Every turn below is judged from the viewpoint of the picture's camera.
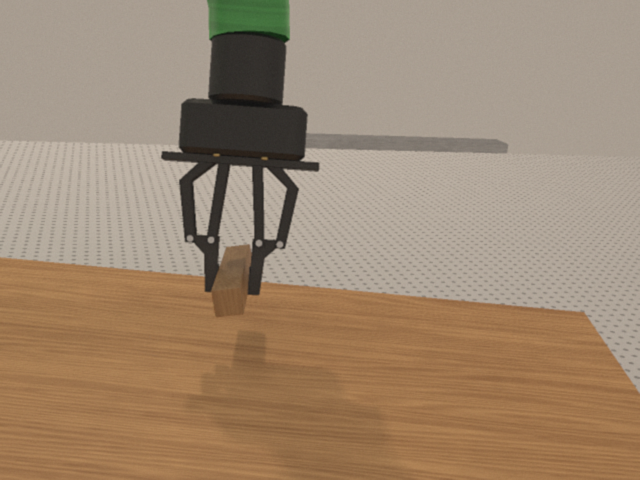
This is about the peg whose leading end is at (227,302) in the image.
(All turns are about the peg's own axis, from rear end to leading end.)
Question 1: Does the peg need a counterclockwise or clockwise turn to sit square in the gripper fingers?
Clockwise
